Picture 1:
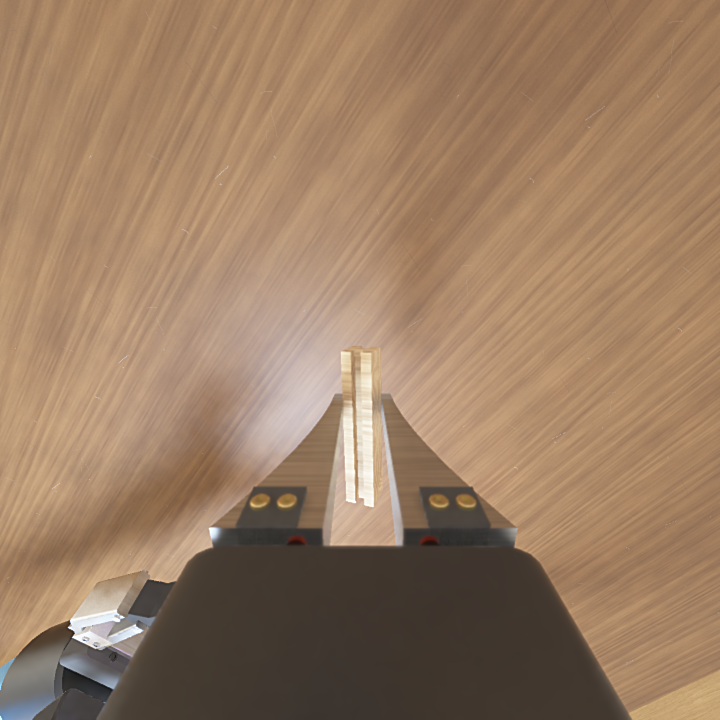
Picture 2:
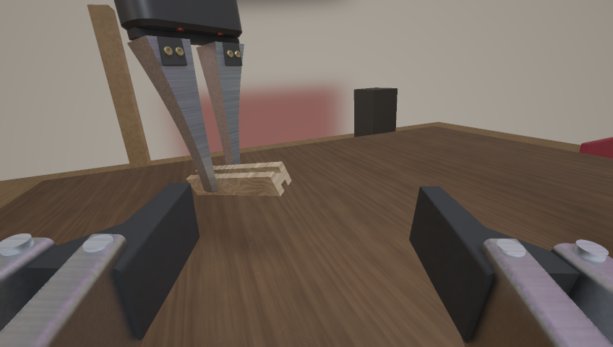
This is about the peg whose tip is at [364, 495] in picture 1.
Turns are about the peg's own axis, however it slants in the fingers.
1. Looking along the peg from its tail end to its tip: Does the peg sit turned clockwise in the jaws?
Yes

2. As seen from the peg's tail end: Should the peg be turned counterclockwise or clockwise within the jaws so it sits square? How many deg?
Counterclockwise, 21°

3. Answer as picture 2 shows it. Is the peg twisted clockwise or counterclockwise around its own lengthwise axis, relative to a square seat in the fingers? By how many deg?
Counterclockwise, 21°
